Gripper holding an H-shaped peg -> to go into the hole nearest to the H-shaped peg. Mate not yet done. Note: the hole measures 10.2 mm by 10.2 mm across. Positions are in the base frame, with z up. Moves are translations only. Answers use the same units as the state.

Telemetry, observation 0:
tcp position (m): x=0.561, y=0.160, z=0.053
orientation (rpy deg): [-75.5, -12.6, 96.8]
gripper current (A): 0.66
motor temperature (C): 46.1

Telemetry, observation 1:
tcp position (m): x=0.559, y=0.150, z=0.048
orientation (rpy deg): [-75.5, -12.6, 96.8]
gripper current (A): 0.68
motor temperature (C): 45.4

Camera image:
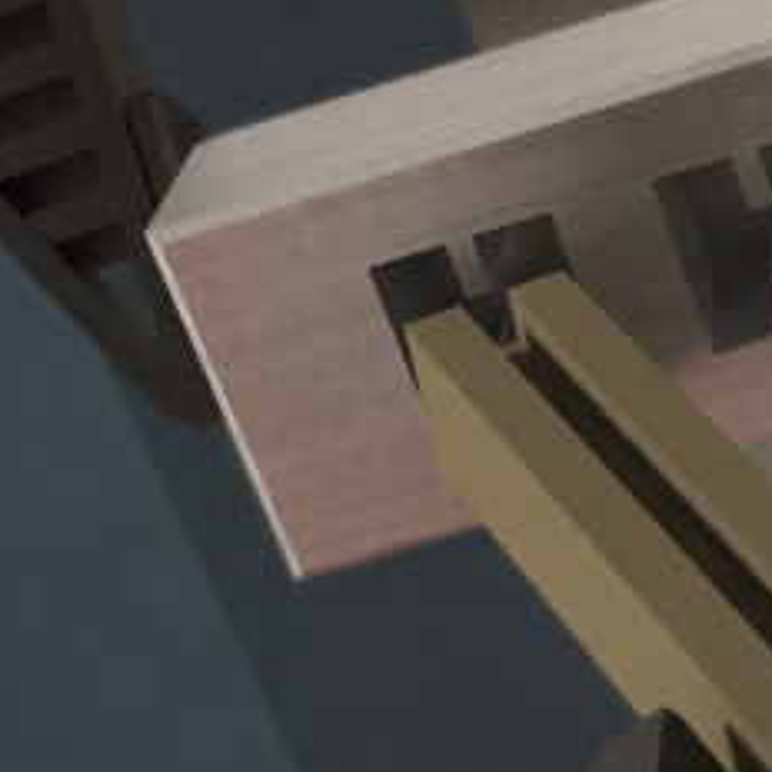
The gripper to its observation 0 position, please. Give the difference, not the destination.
x=0.002, y=0.010, z=0.005

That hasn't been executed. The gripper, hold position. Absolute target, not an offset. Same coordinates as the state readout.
x=0.559, y=0.150, z=0.048
